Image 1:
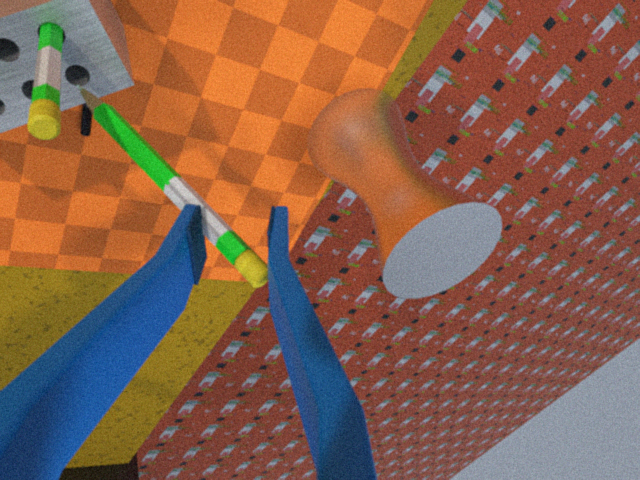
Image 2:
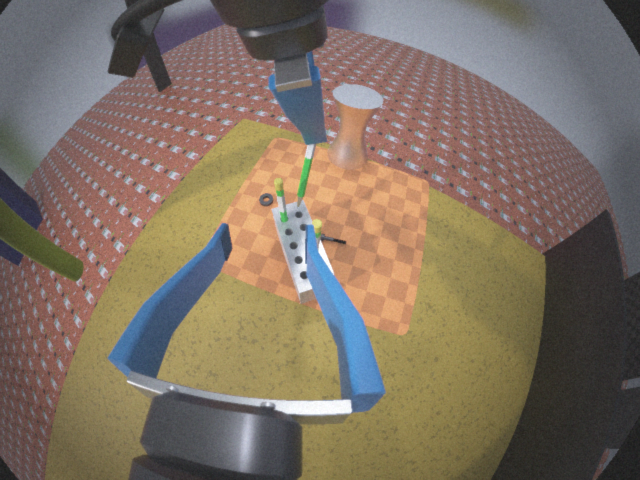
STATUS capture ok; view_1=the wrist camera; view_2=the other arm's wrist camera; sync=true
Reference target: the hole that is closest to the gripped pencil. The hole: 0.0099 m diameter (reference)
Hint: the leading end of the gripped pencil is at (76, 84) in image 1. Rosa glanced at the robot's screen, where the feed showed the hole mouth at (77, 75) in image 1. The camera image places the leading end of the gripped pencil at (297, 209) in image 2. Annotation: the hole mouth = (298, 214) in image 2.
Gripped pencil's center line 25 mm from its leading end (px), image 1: (110, 120)
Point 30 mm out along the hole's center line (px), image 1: (78, 109)
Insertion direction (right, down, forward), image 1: [-0.34, -0.66, 0.67]
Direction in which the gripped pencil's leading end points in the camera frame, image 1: [-0.70, -0.66, 0.29]
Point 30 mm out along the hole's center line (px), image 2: (298, 200)
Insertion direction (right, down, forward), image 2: [0.00, 0.44, 0.90]
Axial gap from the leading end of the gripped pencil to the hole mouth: 11 mm
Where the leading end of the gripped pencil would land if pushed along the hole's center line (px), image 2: (297, 214)
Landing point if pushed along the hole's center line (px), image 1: (76, 72)

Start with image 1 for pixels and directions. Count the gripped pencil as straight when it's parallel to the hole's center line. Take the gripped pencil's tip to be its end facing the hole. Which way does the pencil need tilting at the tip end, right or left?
Right

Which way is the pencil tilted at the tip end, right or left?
Left

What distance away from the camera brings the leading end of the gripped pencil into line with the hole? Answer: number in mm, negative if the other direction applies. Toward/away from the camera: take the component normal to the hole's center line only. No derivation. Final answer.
1

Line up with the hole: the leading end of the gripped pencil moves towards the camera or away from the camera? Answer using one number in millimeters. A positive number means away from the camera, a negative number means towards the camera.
1

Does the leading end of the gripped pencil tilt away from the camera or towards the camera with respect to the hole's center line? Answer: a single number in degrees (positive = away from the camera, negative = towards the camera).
-8

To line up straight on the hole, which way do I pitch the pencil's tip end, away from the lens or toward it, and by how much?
Away from the lens, 8°
